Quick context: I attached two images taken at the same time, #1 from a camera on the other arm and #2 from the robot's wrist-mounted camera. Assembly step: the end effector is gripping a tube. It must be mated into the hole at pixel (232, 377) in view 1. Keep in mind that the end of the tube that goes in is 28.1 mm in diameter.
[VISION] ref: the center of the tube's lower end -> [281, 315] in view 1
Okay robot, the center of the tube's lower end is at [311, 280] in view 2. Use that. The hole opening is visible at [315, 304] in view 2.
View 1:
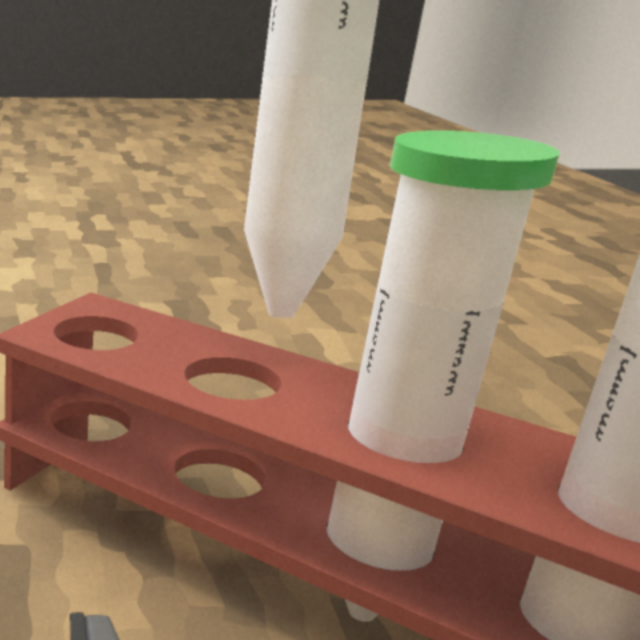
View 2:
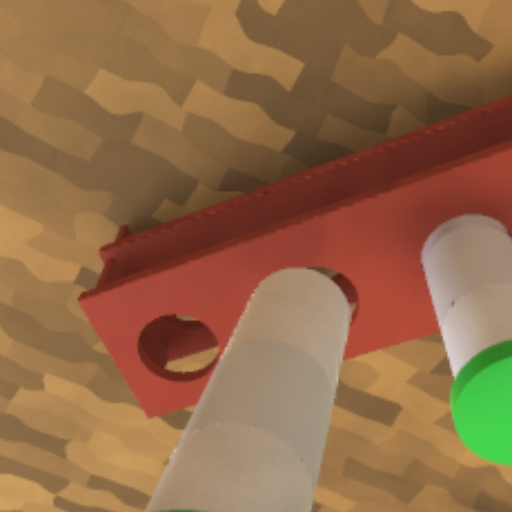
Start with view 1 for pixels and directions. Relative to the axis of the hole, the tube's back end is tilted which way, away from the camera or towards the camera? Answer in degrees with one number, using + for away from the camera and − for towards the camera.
+12
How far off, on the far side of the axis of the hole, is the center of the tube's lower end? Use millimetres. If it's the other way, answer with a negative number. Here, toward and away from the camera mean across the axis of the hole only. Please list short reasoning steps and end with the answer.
View 1: tip at [281, 315], hole at [232, 377]
View 2: tip at [311, 280], hole at [315, 304]
Let g be the gap along the axis, d the offset away from view 1's camera, and s the offset to the right in view 1
s ≈ 11.5 mm
In view 1 it looks 20.6 mm out along the axis: 0.9 g + 0.43 d - 0.01 s = 20.6
In view 2 it looks -7.4 mm out along the axis: 0.53 g - 0.64 d - 0.56 s = -7.4
Solving: g = 16.0 mm, d = 14.7 mm
Answer: +14.7
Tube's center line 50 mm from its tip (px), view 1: [304, 148]
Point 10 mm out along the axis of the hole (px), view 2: [316, 321]
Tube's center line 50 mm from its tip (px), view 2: [284, 356]
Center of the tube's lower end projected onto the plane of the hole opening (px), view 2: [310, 255]
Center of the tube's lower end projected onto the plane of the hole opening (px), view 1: [273, 362]
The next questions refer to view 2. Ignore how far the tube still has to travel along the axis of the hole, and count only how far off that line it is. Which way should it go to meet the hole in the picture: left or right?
Right
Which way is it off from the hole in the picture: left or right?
Left
